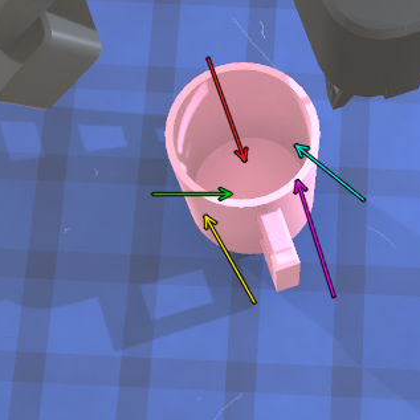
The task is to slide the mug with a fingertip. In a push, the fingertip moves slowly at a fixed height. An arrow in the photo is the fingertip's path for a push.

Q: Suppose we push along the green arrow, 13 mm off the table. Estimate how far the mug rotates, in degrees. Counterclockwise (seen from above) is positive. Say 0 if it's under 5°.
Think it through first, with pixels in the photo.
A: The push goes from [153, 194] to [230, 194].
In the photo, it goes mostly right.
The center of mass is at [251, 181]. Projected to the push's height, it's at [253, 195].
The push's line passes through the center of mass.
Pushing right, through the center of mass, slides it with almost no turn.
Answer: 0
